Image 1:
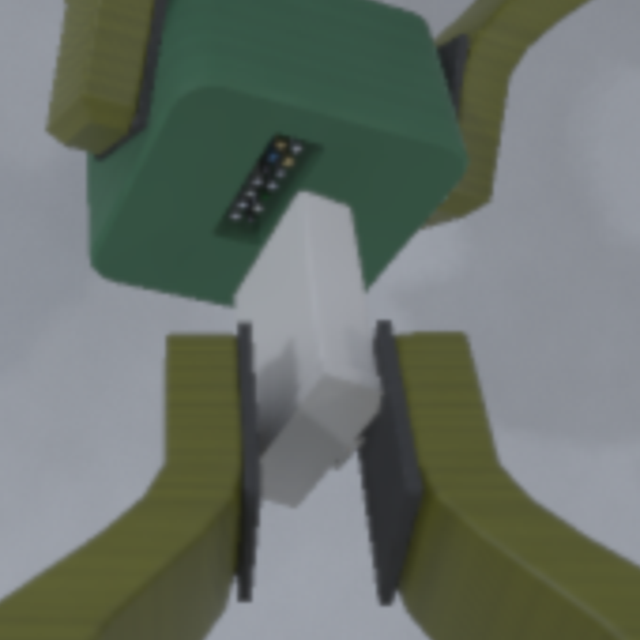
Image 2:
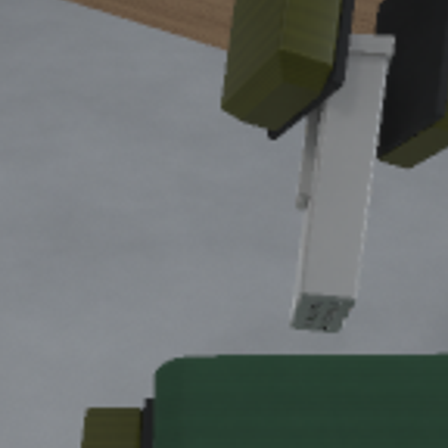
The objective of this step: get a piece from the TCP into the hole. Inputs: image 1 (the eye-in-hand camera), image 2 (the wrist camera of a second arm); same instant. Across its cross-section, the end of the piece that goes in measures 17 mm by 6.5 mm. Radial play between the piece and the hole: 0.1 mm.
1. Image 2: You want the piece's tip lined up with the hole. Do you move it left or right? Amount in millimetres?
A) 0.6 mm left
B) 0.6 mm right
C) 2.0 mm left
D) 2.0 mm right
D
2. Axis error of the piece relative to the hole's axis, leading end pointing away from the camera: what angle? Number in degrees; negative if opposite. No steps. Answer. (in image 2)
6.1
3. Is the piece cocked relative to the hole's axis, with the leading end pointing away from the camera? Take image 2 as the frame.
yes
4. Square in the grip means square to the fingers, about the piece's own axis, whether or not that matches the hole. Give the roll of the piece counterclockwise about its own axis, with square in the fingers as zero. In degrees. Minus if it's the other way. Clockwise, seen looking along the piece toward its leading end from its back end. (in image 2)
-23.2
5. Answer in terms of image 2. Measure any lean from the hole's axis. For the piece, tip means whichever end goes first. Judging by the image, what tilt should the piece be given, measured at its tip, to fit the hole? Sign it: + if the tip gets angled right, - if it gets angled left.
8.2°
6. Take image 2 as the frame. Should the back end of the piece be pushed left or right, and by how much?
Left, 8.2°
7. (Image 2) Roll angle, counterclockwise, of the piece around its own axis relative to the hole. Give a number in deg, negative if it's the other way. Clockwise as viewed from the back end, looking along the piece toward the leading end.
-0.6
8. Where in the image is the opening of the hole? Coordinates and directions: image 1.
(266,192)
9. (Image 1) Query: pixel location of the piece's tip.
(290,254)
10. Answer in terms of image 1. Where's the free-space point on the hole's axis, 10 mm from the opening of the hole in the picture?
(276,255)
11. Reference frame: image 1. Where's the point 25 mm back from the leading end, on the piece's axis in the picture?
(305,410)
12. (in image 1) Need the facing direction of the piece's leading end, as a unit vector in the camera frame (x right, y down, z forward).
[0.06, -0.75, 0.66]
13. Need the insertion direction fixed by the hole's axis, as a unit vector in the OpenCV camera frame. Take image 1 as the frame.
[-0.02, -0.84, 0.54]
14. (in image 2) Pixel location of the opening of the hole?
(338,387)
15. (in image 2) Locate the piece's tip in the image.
(320,316)
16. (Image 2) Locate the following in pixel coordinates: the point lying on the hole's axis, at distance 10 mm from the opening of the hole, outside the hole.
(337,307)
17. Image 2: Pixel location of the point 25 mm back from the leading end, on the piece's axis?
(347,114)
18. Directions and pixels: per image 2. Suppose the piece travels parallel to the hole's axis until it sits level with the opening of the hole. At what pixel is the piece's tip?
(321,388)
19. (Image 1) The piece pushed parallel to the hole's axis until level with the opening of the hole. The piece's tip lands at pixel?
(280,197)
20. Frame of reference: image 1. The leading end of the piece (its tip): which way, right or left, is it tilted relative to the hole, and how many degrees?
Right, 2.1°
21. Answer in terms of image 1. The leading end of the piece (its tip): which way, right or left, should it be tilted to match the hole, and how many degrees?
Left, 2.1°
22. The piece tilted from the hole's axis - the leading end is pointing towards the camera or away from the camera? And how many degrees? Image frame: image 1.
away, 10.0°
